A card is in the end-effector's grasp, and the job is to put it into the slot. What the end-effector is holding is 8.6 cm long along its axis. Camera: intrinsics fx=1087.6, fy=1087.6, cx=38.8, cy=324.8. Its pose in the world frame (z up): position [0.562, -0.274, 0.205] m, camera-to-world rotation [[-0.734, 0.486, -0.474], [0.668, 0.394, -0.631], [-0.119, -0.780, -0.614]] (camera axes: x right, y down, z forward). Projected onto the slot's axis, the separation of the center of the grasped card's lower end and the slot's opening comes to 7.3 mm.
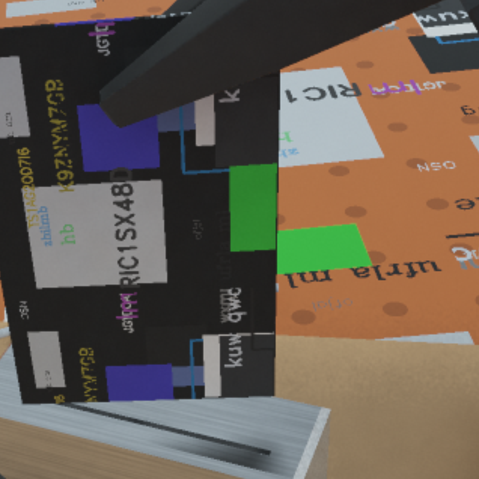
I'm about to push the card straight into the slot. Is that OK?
Not yet. Turn the card 21 deg clockwise, as seen from its rear end. Then push it straight in.
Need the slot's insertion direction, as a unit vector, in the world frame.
[0.00, 0.00, -1.00]
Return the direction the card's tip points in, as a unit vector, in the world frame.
[0.00, 0.00, -1.00]
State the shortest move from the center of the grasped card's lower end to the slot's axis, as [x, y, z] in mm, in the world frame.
[-0.1, 0.0, 0.0]
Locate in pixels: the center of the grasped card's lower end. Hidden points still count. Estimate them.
(146, 399)
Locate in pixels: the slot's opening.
(148, 424)
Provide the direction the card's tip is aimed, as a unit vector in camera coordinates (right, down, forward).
[0.12, 0.78, 0.61]
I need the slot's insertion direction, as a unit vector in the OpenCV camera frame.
[0.12, 0.78, 0.61]
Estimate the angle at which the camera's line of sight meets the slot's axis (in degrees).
46
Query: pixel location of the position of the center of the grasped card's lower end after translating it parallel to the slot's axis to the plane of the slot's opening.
(148, 424)
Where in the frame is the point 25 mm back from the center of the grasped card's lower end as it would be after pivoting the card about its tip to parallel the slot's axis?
(139, 308)
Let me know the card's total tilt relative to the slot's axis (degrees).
0
